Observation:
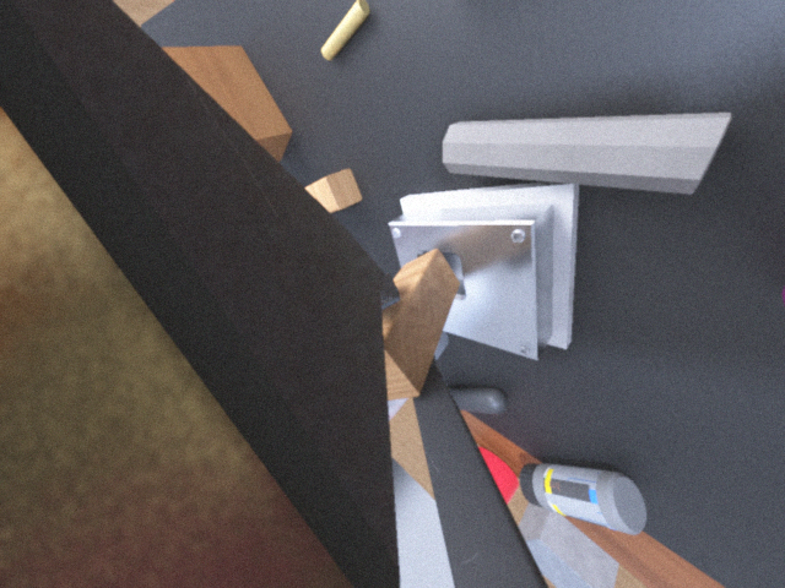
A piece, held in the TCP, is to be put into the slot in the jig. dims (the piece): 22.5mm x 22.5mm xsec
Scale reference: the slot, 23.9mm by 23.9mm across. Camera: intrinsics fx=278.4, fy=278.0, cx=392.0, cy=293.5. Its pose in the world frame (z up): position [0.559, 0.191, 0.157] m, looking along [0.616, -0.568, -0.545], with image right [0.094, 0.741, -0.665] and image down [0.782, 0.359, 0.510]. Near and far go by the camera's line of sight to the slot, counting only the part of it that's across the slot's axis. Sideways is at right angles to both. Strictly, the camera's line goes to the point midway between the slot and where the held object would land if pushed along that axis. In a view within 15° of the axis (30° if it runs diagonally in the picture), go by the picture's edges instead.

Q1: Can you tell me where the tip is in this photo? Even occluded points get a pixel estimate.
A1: (431, 275)

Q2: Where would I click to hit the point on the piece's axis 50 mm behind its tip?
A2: (396, 338)

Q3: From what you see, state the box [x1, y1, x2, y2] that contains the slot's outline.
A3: [419, 253, 463, 298]

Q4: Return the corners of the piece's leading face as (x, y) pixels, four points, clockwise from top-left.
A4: (402, 265), (438, 247), (461, 284), (425, 299)

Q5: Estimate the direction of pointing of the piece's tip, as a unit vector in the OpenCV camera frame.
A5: [0.37, -0.53, 0.76]

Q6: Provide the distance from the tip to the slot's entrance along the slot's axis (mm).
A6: 7.5 mm

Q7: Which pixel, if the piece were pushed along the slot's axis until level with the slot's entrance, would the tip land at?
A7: (439, 268)

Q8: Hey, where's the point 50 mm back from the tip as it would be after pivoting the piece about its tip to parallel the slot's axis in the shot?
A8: (359, 332)

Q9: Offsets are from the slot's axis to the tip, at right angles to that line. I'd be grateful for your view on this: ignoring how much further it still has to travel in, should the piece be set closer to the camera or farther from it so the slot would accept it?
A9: farther

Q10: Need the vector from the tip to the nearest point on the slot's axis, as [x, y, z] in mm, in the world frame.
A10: [4.1, 1.0, 0.0]

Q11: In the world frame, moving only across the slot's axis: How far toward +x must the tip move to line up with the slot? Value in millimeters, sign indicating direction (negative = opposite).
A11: 4.1

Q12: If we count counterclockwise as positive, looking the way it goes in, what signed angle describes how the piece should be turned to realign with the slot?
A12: -21.4°

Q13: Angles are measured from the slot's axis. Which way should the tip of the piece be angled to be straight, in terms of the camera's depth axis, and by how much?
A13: Toward the camera, 17.5°

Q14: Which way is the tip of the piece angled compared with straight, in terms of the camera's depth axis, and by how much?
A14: Away from the camera, 17.5°

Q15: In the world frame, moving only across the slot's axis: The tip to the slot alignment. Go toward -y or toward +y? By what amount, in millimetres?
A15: +y, 1.0 mm

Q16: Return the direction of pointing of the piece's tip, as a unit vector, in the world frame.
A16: [0.09, -0.35, -0.93]

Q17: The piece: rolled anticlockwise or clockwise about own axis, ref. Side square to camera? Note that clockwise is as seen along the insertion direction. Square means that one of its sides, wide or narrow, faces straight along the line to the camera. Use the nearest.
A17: clockwise
